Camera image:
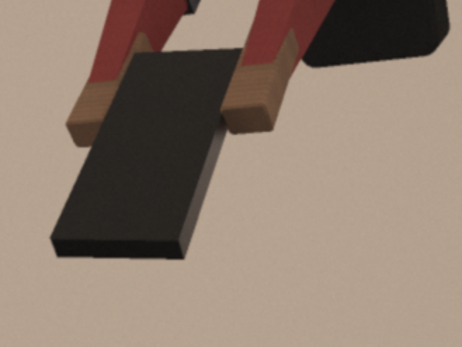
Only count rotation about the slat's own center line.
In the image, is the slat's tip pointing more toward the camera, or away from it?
Toward
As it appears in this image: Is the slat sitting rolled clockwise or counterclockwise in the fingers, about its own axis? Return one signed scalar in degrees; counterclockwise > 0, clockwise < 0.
-6
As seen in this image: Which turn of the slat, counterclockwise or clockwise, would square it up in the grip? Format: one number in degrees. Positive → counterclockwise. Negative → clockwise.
6
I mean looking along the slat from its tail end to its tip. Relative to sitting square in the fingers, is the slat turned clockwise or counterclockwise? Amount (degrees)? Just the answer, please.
6 degrees counterclockwise
